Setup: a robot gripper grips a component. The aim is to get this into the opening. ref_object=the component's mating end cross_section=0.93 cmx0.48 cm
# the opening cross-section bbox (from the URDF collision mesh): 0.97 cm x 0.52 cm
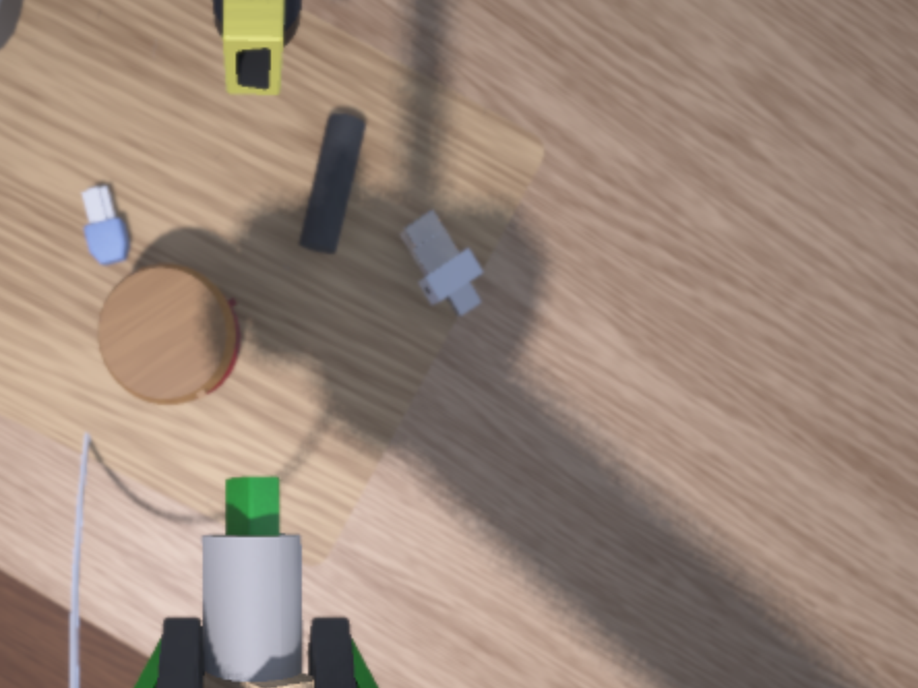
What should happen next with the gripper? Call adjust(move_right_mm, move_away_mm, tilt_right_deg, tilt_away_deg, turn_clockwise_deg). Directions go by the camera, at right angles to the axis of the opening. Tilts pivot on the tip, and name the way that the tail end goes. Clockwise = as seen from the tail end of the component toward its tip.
adjust(-1.1, 1.6, -2, 0, -31)
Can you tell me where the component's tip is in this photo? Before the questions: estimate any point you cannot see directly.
(250, 477)
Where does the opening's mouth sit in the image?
(253, 69)
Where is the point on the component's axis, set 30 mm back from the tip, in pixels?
(252, 682)
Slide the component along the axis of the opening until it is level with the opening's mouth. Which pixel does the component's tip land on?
(260, 62)
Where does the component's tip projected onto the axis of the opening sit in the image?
(242, 477)
